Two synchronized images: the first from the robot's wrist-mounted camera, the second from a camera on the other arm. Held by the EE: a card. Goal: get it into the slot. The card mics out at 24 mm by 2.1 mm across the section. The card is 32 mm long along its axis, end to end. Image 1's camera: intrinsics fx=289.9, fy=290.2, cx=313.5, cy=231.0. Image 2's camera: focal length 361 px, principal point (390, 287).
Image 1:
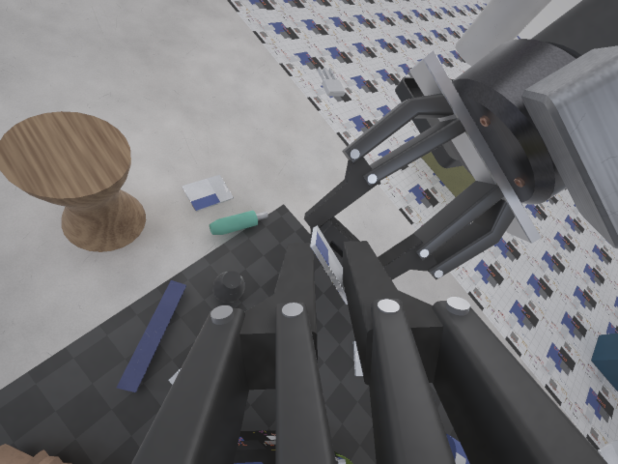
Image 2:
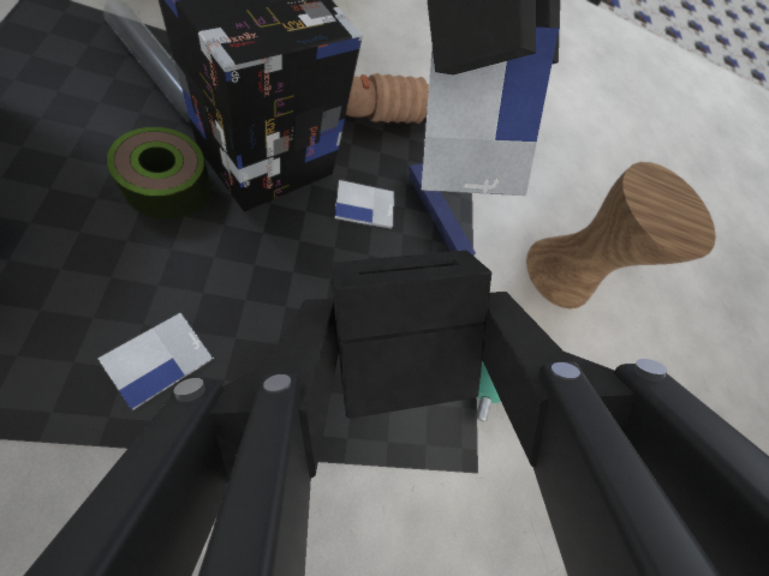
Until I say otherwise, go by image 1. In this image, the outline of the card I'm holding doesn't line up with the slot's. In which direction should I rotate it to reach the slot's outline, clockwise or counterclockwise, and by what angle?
Counterclockwise, 16°.

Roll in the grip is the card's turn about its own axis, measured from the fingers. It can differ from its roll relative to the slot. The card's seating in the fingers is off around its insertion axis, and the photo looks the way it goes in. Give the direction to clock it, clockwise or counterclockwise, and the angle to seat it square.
clockwise, 29°

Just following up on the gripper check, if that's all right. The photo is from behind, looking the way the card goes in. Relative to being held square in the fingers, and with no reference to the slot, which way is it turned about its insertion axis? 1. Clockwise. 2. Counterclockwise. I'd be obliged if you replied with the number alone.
2

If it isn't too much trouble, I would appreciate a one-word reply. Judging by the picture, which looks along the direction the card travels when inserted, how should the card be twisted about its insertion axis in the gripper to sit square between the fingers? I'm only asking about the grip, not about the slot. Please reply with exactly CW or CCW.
CW

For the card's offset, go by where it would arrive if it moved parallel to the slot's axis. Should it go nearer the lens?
No

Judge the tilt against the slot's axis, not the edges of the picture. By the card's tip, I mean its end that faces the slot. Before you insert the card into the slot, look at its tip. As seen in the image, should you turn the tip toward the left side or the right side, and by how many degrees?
The left side, 2 degrees

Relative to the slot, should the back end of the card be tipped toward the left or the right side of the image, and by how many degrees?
Toward the right side, 2 degrees

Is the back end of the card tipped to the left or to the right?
left

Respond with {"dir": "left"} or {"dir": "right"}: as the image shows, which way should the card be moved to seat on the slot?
{"dir": "right"}

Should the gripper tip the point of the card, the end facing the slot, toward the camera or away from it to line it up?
Toward the camera
